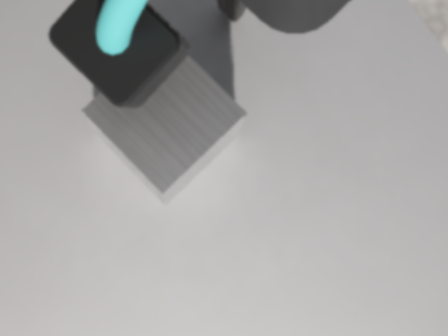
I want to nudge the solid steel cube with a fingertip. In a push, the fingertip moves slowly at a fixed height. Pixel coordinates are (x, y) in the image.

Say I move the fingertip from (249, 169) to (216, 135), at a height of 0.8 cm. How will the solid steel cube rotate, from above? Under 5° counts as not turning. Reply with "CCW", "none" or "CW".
CCW
